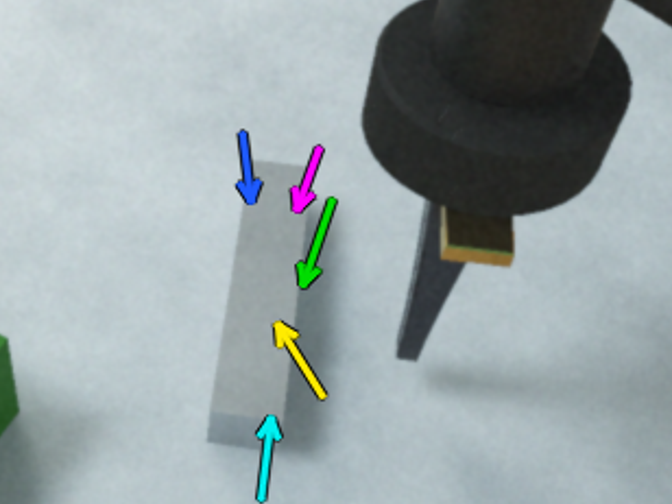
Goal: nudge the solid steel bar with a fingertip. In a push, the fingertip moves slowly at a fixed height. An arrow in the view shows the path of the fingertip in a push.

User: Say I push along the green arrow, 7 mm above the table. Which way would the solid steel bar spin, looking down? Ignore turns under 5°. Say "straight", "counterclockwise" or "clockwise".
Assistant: straight
